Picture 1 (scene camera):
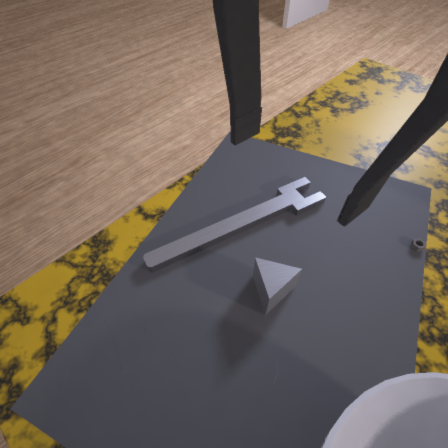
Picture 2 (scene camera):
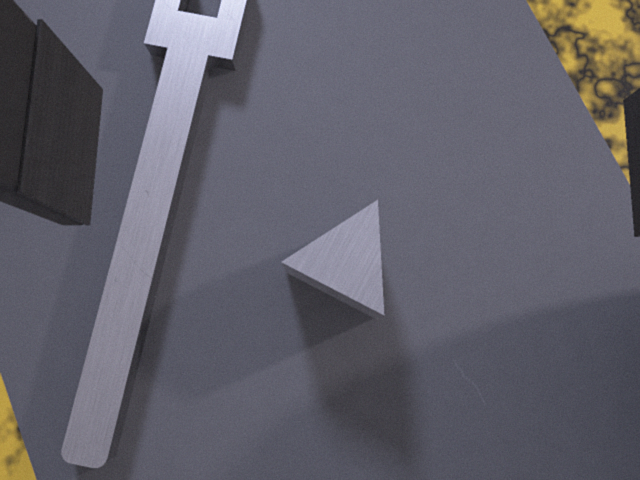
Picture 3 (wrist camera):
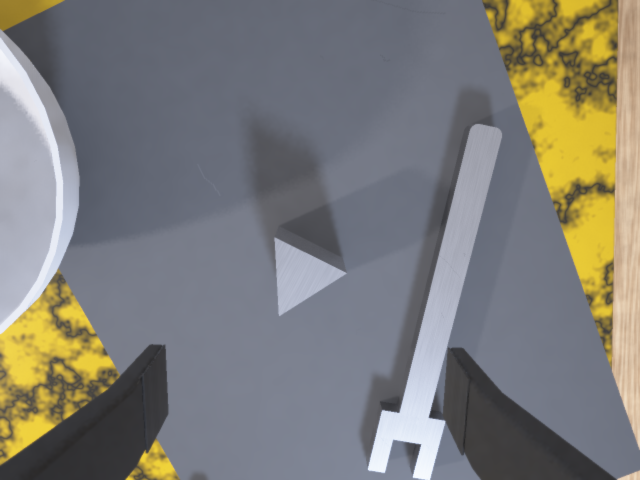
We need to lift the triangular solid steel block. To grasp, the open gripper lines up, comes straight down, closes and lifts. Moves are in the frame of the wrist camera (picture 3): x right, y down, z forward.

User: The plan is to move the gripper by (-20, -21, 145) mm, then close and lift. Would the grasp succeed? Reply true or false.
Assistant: true
